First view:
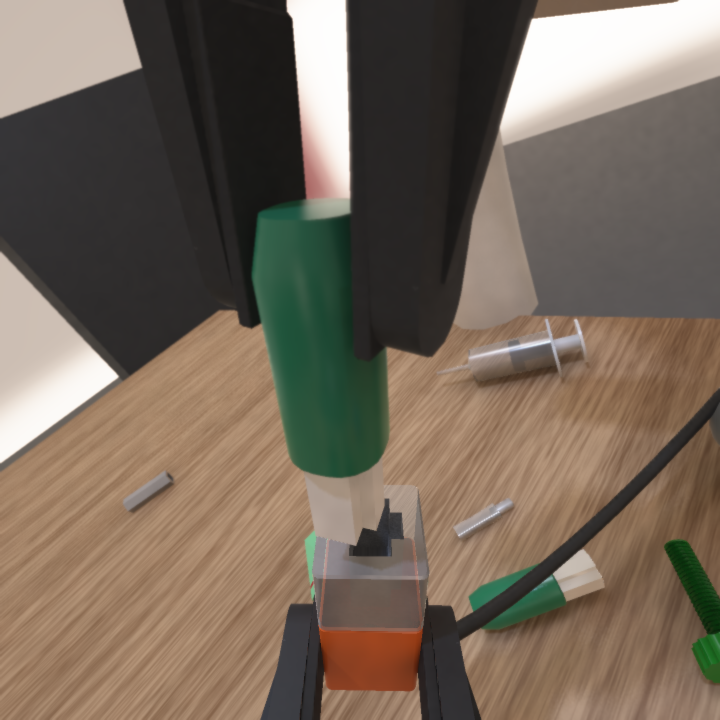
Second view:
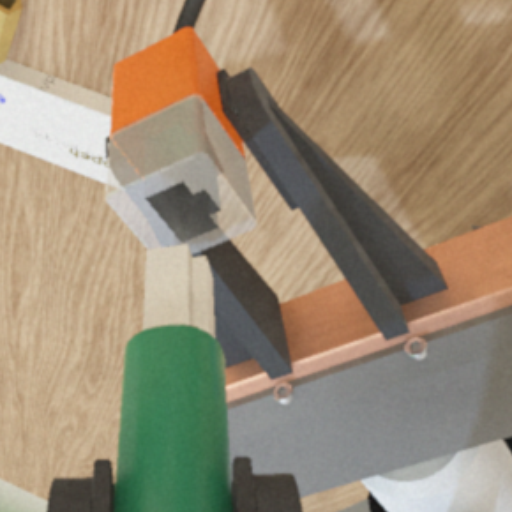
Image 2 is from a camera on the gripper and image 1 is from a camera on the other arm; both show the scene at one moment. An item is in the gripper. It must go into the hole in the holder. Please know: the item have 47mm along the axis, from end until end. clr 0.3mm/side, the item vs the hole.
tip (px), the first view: (348, 511)
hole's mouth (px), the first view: (370, 525)
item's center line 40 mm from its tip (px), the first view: (320, 275)
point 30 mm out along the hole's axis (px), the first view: (370, 386)
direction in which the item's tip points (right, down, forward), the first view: [0.06, 0.86, 0.51]
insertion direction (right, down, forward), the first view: [0.01, 0.86, 0.51]
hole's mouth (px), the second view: (182, 213)
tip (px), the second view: (175, 269)
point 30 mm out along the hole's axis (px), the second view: (192, 377)
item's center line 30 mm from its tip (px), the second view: (174, 460)
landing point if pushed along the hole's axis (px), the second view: (173, 233)
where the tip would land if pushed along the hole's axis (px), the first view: (349, 541)

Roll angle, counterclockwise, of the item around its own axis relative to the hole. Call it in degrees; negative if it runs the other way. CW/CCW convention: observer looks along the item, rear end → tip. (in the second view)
-17

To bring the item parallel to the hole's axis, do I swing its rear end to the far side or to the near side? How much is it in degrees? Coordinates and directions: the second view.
near side, 2°

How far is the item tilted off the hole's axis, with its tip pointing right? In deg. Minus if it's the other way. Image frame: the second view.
2

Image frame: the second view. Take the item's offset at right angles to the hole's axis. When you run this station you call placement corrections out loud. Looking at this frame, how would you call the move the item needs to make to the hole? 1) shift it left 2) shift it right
2

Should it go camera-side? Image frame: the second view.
Yes.

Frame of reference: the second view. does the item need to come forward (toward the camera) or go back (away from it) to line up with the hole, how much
forward, 4.7 mm
